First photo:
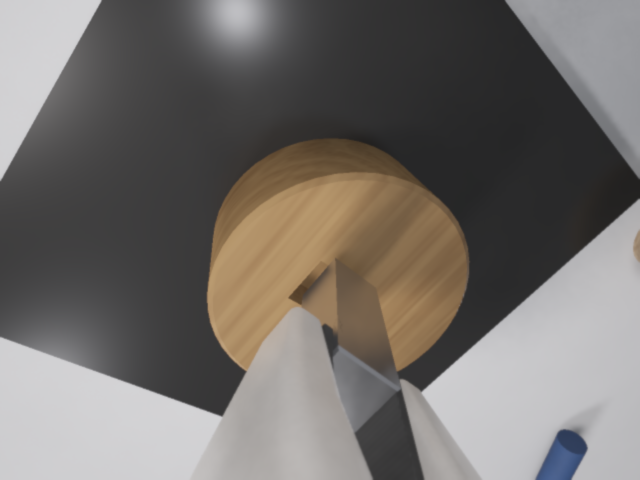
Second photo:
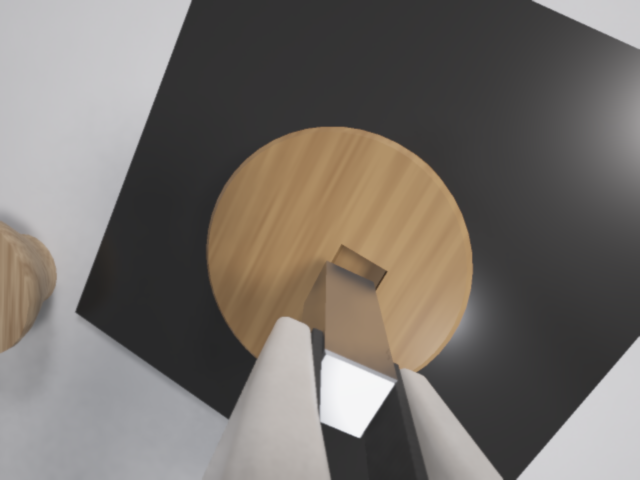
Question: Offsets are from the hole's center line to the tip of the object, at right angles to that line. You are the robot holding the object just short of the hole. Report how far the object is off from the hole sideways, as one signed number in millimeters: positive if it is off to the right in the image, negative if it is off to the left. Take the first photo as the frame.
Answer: +4.1 mm
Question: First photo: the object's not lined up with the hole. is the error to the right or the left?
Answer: to the right
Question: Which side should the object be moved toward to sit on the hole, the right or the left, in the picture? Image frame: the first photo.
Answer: left
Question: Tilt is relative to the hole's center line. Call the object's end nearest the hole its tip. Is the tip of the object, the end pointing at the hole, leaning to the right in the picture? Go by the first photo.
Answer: Yes
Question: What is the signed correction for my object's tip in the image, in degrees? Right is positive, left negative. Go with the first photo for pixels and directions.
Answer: -8°
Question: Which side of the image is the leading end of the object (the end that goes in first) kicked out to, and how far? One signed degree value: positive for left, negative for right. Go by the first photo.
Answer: -8°
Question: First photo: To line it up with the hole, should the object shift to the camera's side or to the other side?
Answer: the other side
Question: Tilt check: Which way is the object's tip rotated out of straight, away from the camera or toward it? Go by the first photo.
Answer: The tip is rotated 14° away from the camera.
